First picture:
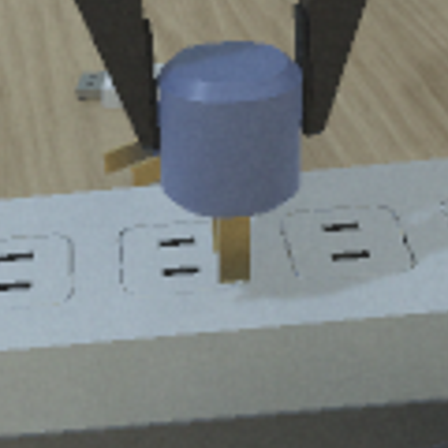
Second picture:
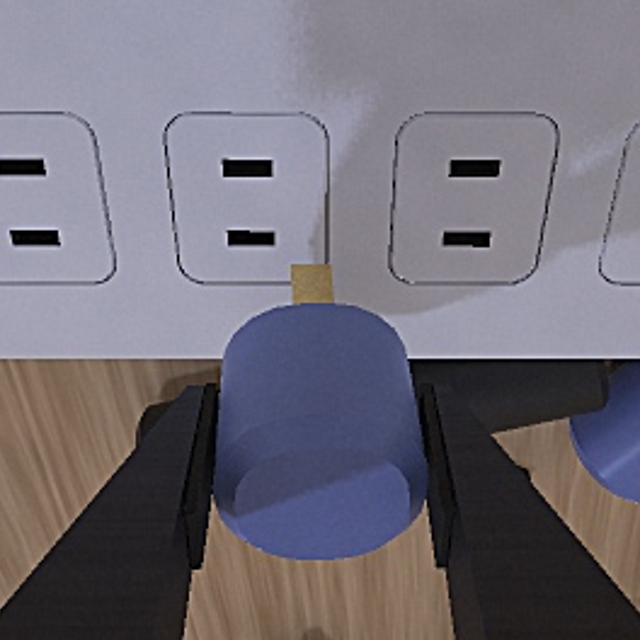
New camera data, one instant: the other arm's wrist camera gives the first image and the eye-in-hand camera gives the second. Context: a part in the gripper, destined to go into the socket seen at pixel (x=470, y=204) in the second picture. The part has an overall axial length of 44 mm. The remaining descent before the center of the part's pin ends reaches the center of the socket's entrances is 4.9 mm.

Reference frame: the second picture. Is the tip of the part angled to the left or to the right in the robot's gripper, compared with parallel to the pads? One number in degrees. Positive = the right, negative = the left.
-2
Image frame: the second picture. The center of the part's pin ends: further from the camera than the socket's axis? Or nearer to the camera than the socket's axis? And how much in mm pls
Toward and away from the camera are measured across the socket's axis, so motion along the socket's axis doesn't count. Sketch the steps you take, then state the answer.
The second picture: tip at (310, 299), socket at (470, 204)
The first picture: tip at (231, 266), socket at (345, 241)
Let g be the gap along the axis, d the offset away from the second picture's camera, and s the offset to the right in the second picture
s ≈ -27.3 mm
In the second picture it looks 7.3 mm out along the axis: 0.51 g + 0.84 d + 0.16 s = 7.3
In the first picture it looks -4.6 mm out along the axis: 0.88 g - 0.45 d + 0.14 s = -4.6
Solving: g = 4.7 mm, d = 11.0 mm
Final answer: Further, 11.0 mm
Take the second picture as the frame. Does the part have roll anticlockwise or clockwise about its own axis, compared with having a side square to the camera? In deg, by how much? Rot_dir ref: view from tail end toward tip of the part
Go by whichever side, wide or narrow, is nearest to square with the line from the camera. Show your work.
Across its tip, its midline runs from (291, 299) to (330, 298)
Square to the camera, that would run from (291, 300) to (330, 298)
So it's rolled about 2° clockwise
Final answer: Clockwise, 2°
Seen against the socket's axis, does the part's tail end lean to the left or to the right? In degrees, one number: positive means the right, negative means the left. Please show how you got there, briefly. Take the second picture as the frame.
Tip at (310, 299)
30 mm back along its center line: (317, 426)
If it were straight, that would be at (309, 426)
The difference has a component of 8.6 px to the right
At about 7.31 px/mm, that's 8.6 / 7.31 = 1.2 mm
Its tail end leans asin(1.2 / 30) = 2° that way, so its tip points to the left
Final answer: +2
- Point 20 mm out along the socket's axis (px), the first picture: (344, 155)
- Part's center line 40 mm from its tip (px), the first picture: (229, 81)
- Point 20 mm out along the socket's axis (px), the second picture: (490, 274)
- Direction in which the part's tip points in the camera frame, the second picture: [-0.05, -0.58, 0.81]
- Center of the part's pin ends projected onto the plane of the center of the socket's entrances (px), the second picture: (311, 282)
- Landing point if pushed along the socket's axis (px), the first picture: (232, 287)
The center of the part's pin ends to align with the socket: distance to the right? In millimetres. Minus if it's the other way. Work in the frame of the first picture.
+23.4
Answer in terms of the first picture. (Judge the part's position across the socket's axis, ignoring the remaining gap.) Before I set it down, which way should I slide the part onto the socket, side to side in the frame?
Right
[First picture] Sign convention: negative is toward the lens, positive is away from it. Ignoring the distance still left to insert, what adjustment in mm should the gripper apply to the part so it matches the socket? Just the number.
17.8
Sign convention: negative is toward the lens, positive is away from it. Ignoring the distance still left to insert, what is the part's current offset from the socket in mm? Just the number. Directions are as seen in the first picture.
-17.8
